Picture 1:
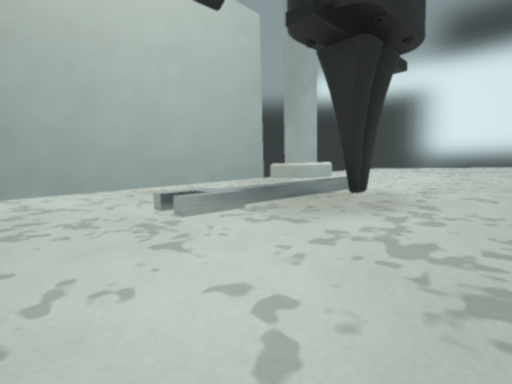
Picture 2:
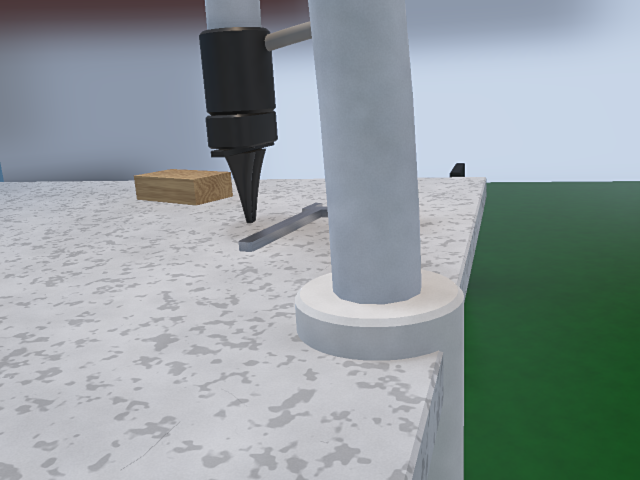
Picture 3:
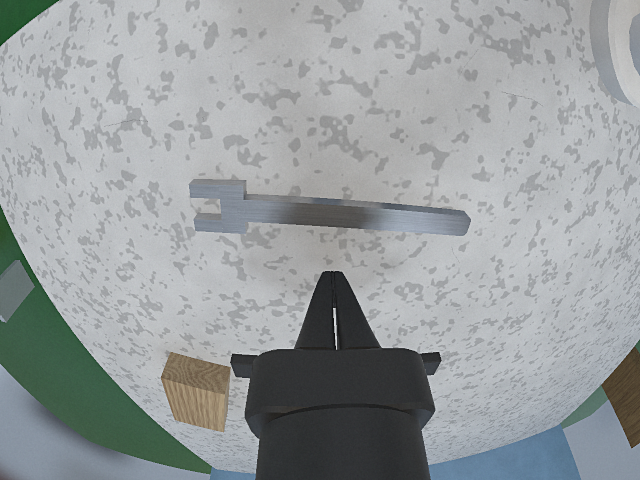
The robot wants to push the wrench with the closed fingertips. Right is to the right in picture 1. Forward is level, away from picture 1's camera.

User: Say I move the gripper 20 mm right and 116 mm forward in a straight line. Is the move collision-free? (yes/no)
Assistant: no
